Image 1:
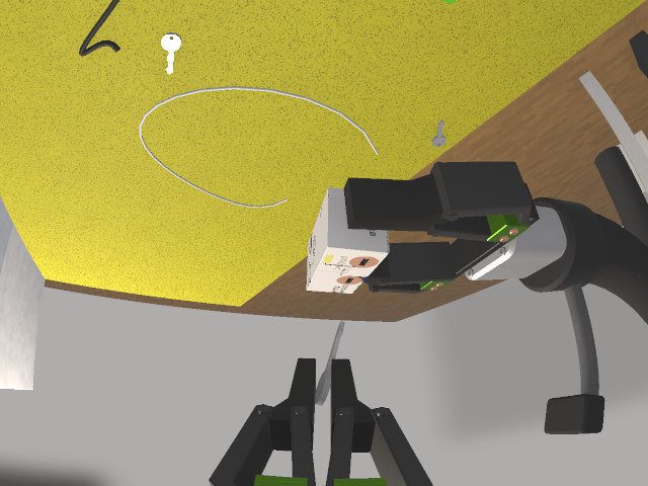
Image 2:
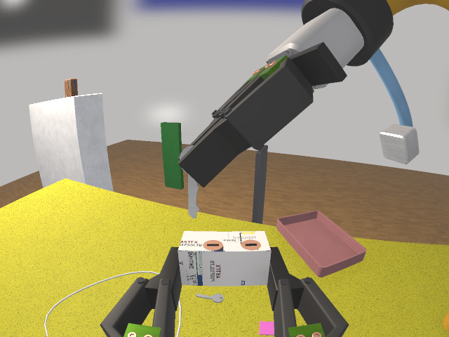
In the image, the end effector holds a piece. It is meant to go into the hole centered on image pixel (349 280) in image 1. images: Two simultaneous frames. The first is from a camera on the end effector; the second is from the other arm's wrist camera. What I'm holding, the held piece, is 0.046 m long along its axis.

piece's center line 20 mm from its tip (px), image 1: (332, 357)
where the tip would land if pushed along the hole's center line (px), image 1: (342, 287)
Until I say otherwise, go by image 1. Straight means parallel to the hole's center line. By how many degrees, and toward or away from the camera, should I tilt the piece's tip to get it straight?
4 degrees, toward the camera.
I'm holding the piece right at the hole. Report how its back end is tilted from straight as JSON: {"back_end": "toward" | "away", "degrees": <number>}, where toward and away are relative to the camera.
{"back_end": "toward", "degrees": 4}
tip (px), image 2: (194, 217)
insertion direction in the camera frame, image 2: [0.00, 0.97, 0.23]
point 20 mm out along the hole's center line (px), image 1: (349, 318)
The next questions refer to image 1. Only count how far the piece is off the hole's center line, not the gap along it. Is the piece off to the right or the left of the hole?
It's off to the left.
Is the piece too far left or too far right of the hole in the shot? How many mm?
Left, 4 mm
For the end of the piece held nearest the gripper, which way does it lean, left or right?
left
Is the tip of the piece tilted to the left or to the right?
The tip is tilted to the right.
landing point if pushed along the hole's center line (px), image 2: (195, 244)
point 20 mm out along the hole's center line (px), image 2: (212, 218)
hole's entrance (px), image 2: (212, 245)
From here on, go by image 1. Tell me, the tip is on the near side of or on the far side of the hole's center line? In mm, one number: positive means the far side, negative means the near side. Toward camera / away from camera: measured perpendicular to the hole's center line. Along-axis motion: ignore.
11
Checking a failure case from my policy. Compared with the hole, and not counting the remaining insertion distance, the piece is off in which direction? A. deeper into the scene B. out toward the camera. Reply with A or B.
A
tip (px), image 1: (342, 322)
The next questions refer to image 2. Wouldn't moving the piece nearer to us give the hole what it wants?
Yes
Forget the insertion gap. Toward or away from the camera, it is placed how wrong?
Too far away from the camera
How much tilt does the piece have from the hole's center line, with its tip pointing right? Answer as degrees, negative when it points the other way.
-1
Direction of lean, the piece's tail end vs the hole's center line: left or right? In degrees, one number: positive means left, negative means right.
-1
